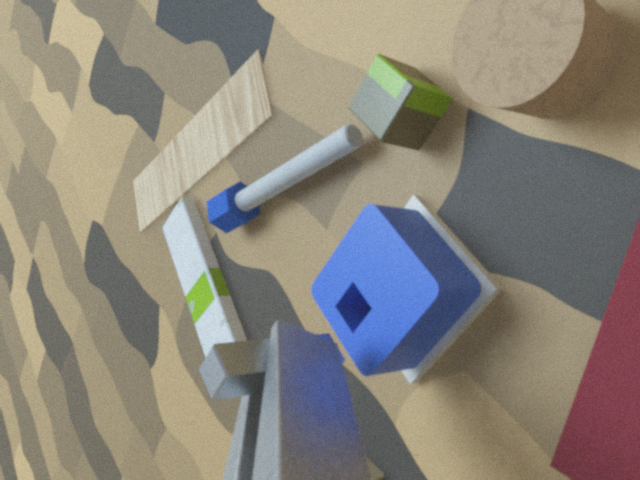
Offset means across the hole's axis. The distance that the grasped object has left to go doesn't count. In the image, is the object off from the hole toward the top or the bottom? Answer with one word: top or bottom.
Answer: bottom
